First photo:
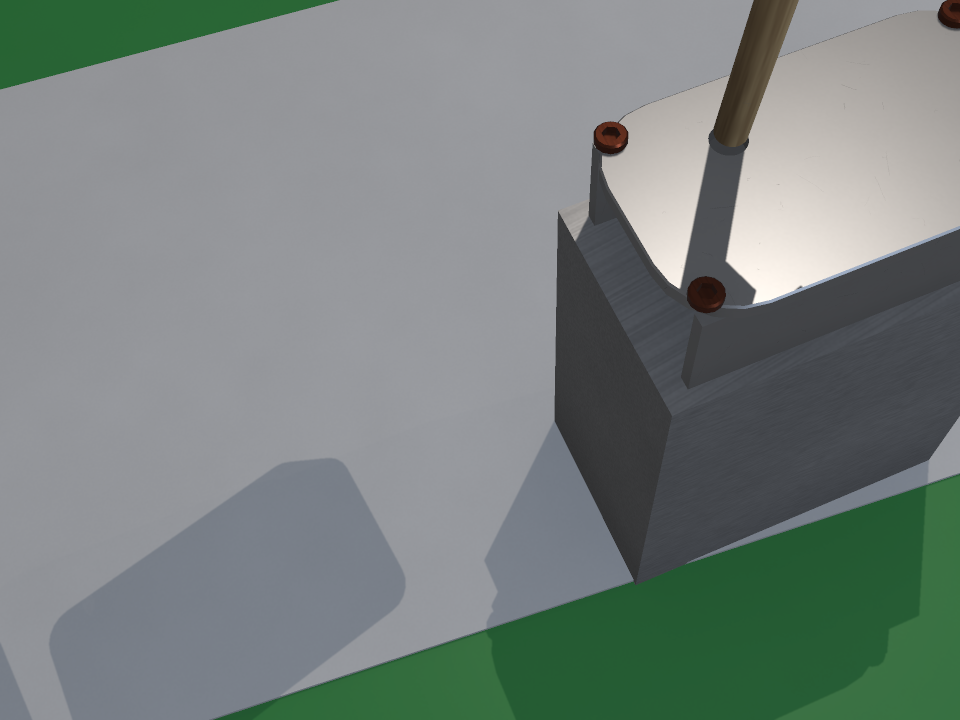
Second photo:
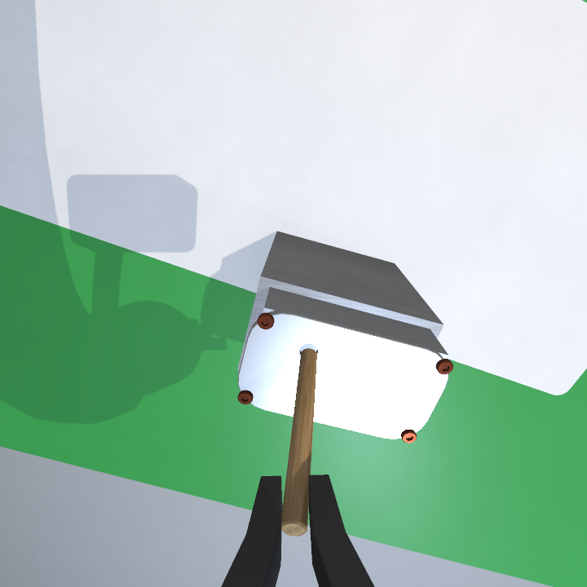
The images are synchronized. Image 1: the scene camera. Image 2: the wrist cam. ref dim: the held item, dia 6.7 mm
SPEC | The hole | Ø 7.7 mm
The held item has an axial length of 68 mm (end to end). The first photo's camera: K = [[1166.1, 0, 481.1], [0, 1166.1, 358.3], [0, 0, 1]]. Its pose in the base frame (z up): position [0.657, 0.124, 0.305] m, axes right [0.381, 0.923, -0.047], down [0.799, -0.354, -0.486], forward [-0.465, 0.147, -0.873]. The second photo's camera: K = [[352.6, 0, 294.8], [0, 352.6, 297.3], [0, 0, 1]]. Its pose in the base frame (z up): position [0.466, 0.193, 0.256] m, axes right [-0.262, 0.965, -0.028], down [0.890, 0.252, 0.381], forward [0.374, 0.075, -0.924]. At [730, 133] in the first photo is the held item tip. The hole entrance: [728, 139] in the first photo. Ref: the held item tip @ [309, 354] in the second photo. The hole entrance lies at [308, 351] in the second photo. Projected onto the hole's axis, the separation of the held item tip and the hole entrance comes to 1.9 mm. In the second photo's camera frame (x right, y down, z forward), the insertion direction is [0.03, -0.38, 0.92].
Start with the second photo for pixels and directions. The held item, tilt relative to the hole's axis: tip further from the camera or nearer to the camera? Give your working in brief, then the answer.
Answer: If it were straight, the held item would be seen about 31° from end-on
It's seen about 39° from end-on
Its back end leans 39 - 31 = 8° further from the camera, so its tip points nearer to the camera
So: nearer
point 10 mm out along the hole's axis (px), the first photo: [736, 104]
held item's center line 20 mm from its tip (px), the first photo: [751, 70]
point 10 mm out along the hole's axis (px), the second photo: [308, 365]
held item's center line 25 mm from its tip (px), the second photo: [305, 399]
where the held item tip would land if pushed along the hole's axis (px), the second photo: [309, 351]
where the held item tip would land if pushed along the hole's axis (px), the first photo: [729, 139]
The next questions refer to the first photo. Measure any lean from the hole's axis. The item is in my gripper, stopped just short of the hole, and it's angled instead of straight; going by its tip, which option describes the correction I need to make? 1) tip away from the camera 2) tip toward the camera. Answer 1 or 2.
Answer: 2
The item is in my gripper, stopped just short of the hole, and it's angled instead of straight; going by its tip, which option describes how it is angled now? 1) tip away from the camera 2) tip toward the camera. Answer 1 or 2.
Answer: 1
